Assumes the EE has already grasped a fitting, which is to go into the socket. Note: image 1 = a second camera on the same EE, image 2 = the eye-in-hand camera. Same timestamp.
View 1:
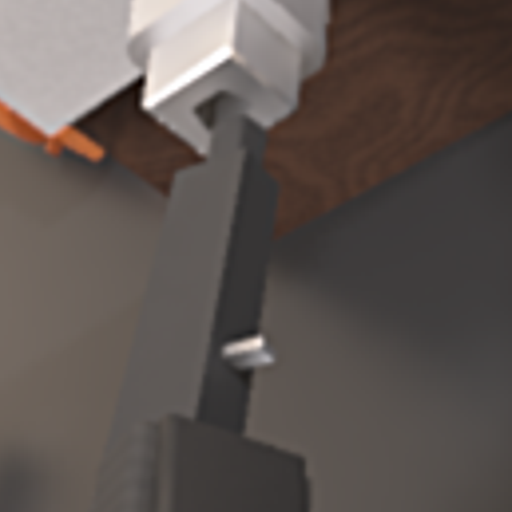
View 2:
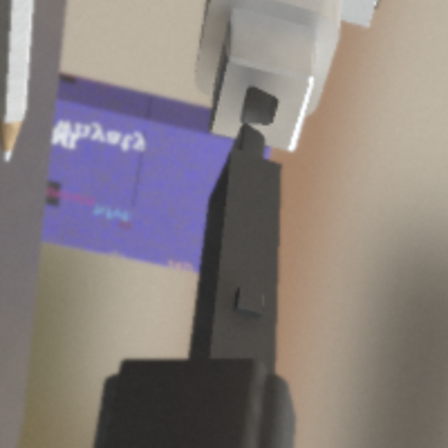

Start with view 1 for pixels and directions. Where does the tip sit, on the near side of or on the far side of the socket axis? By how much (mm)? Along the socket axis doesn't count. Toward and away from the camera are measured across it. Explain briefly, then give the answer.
View 1: tip at (238, 125), socket at (220, 109)
View 2: tip at (248, 139), socket at (259, 108)
Let g be the gap along the axis, d the offset away from view 1's camera, and s the offset to the right in view 1
s ≈ 1.7 mm
In view 1 it looks 1.0 mm out along the axis: 0.71 g + 0.71 d - 0.01 s = 1.0
In view 2 it looks 3.1 mm out along the axis: 0.72 g - 0.57 d + 0.4 s = 3.1
Solving: g = 2.5 mm, d = -1.1 mm
Answer: near side, 1.1 mm

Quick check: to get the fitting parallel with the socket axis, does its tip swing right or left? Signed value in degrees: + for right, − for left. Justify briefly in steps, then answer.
Tip at (238, 125)
20 mm back along its center line: (199, 324)
If it were straight, that would be at (220, 317)
The difference has a component of 20.1 px left
At about 13.34 px/mm, that's 20.1 / 13.34 = 1.5 mm
Its back end leans asin(1.5 / 20) = 4° that way, so its tip points right
Answer: -4

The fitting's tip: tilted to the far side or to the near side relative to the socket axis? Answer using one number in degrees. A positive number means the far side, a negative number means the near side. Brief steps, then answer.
If it were straight, the fitting would be seen about 46° from end-on
It's seen about 49° from end-on
Its back end leans 49 - 46 = 3° to the far side, so its tip points to the near side
Answer: -3

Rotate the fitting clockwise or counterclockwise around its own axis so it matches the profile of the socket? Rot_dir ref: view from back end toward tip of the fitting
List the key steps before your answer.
Across its tip, its midline runs from (221, 131) to (256, 119)
Matched to the socket, that would run from (223, 133) to (254, 117)
So it's rolled about 8° clockwise
Answer: counterclockwise

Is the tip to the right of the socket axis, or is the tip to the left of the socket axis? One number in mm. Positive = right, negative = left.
1.7

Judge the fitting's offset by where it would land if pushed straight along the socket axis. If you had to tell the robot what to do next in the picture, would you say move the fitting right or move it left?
I'd say move it left.

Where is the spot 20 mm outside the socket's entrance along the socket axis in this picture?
(200, 297)

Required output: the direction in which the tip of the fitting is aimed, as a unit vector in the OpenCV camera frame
[0.09, -0.89, 0.44]

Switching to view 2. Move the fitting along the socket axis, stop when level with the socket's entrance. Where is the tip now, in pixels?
(250, 120)

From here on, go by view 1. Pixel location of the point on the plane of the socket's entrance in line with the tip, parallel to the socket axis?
(240, 103)

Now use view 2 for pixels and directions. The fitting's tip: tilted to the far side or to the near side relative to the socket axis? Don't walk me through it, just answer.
far side

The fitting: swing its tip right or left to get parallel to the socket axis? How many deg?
right, 1°

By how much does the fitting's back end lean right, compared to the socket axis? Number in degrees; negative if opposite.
1
